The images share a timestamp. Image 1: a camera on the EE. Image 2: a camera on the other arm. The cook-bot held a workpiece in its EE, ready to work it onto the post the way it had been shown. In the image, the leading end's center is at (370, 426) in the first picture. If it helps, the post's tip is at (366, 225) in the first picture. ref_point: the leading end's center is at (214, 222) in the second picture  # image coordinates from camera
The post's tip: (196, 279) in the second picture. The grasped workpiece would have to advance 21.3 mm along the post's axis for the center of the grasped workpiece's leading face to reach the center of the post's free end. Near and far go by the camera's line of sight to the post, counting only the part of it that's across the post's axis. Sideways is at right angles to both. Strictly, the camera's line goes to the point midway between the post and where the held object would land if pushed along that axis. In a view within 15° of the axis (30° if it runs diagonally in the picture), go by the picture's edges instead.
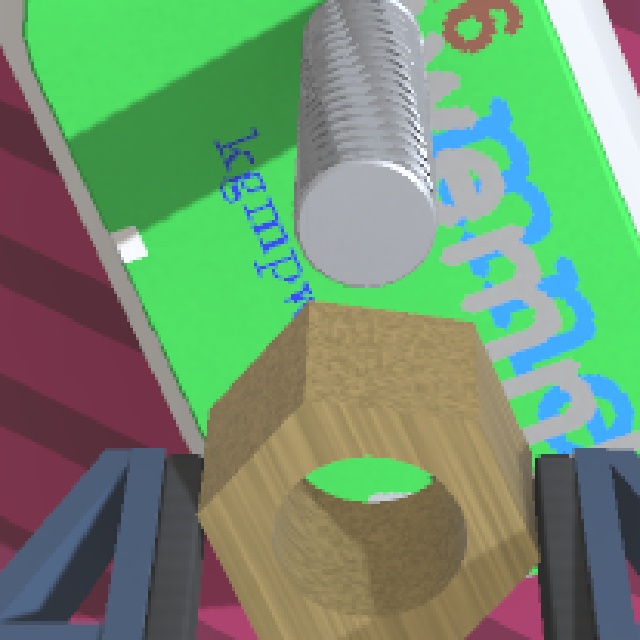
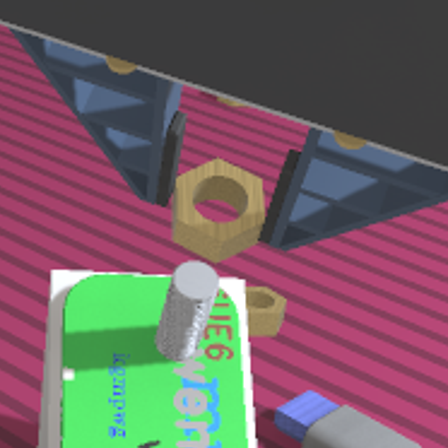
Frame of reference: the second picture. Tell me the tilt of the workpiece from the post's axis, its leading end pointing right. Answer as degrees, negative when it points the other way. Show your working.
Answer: Leading end at (214, 222)
10 mm back along its center line: (221, 194)
If it were straight, that would be at (223, 192)
The difference has a component of 1.4 px left
At about 5.48 px/mm, that's 1.4 / 5.48 = 0.3 mm
Its tail end leans asin(0.3 / 10) = 2° that way, so its leading end points right
So: 2
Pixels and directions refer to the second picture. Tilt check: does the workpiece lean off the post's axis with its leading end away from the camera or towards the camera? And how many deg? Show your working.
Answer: Leading end at (214, 222)
10 mm back along its center line: (221, 194)
If it were straight, that would be at (223, 192)
The difference has a component of 3.0 px towards the camera
At about 4.32 px/mm, that's 3.0 / 4.32 = 0.7 mm
Its tail end leans asin(0.7 / 10) = 4° that way, so its leading end points away from the camera
So: 4° away
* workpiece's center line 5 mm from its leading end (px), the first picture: (370, 490)
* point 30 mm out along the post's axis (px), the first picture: (372, 530)
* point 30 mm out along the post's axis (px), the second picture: (222, 195)
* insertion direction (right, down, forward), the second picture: [0.01, 0.53, 0.85]
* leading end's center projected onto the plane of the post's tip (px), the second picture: (196, 279)
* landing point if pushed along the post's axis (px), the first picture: (366, 226)
